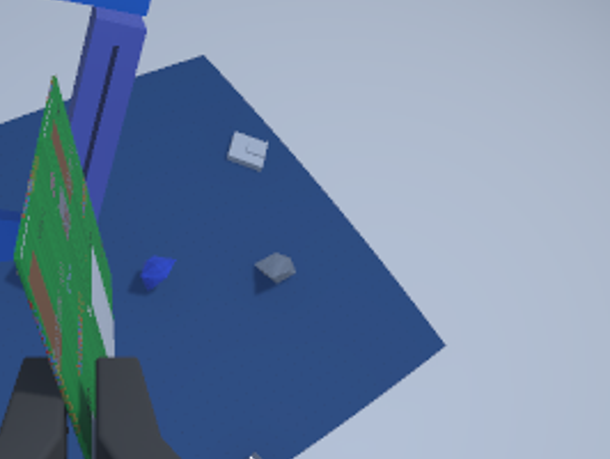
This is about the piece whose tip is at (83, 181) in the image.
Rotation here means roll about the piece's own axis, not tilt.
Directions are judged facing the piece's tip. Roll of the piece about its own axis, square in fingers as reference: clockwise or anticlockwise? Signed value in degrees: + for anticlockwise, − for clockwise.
-14.0

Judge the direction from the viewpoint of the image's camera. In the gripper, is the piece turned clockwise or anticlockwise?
Anticlockwise
